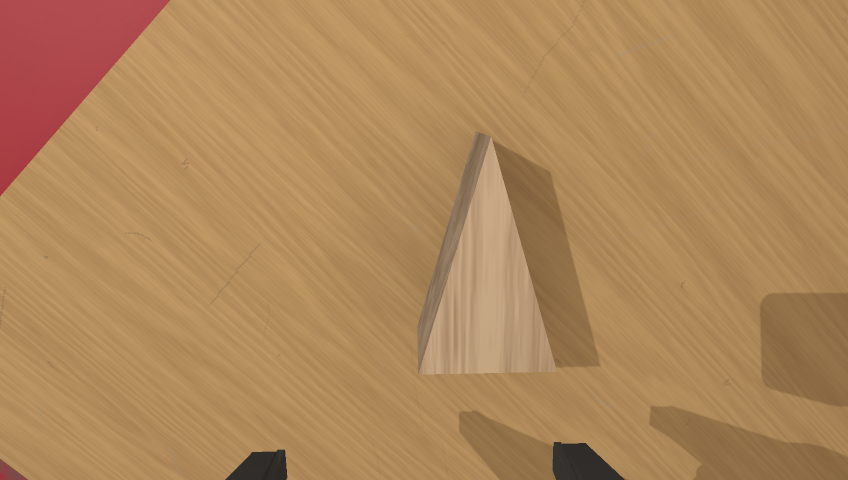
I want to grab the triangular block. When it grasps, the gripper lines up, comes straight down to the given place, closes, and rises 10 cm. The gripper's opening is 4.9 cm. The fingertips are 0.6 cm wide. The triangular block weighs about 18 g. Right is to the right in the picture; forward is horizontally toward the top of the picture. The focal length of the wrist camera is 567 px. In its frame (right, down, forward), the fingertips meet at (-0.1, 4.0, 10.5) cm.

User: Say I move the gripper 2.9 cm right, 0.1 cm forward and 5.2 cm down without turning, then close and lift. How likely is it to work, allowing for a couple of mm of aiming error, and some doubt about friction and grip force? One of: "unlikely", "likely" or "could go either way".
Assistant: unlikely

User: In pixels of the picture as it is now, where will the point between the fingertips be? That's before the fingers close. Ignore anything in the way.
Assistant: (522, 341)
